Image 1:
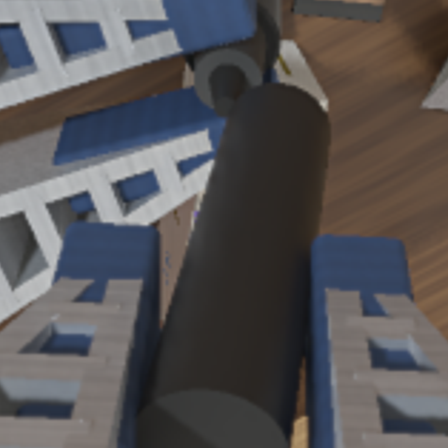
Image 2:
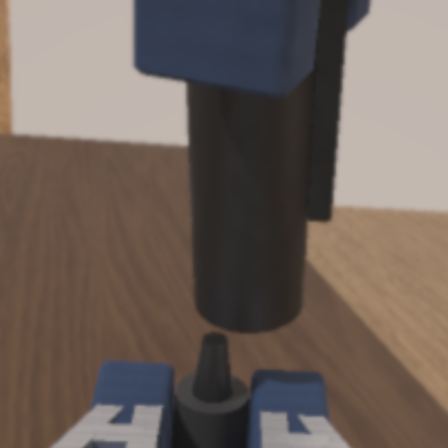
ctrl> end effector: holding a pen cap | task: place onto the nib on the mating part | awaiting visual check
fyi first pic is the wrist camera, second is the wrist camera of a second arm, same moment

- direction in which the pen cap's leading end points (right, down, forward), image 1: [0.09, -0.57, 0.81]
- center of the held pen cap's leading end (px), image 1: (278, 131)
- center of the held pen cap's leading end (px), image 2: (248, 302)
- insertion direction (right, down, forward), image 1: [-0.01, -0.61, 0.80]
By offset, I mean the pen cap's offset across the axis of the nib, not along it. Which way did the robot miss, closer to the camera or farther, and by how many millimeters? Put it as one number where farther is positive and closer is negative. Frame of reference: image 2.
+5.5 mm
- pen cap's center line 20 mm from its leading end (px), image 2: (250, 132)
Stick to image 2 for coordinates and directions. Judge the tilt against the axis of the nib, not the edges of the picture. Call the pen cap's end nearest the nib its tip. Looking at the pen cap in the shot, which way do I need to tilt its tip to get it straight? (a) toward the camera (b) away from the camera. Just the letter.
a
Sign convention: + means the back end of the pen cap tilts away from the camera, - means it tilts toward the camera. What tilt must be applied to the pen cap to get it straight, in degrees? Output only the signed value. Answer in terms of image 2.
+5
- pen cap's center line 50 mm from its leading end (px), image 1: (218, 409)
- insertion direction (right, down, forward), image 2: [-0.08, 0.80, 0.59]
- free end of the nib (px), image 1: (225, 108)
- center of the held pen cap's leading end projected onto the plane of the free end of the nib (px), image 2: (247, 315)
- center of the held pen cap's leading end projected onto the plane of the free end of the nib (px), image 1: (278, 124)
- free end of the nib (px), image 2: (215, 338)
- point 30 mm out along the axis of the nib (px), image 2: (230, 50)
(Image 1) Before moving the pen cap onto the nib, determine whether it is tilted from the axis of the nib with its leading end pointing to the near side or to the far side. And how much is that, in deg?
far side, 2°
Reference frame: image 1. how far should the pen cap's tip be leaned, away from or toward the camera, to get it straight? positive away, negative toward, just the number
-2°
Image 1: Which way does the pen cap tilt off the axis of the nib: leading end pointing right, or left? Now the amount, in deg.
right, 6°
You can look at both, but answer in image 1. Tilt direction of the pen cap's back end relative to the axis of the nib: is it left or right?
left
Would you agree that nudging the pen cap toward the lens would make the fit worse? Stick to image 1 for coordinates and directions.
No
